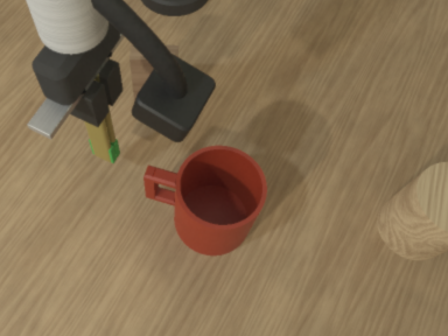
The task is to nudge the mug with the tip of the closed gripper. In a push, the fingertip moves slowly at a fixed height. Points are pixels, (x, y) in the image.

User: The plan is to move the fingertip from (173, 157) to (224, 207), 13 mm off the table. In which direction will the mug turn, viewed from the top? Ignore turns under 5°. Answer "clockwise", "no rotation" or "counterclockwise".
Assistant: clockwise
